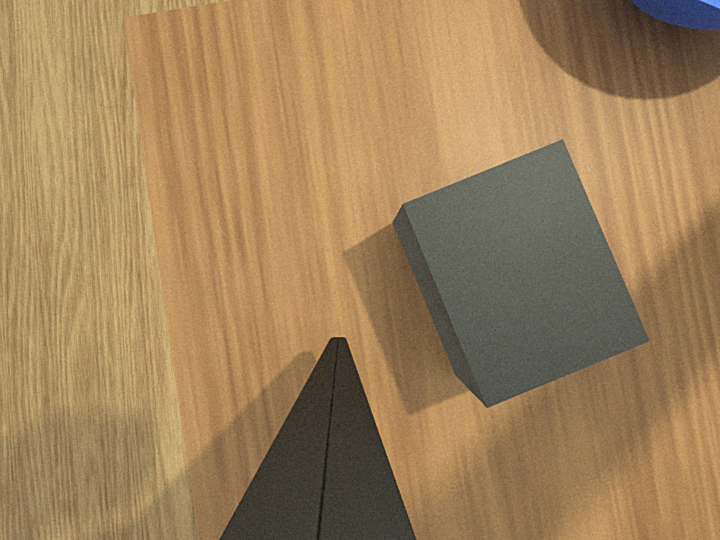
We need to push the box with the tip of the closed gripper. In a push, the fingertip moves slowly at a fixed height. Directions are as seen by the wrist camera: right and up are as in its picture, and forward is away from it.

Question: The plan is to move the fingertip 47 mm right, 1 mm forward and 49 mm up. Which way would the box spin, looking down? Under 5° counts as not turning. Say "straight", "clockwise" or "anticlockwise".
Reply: clockwise
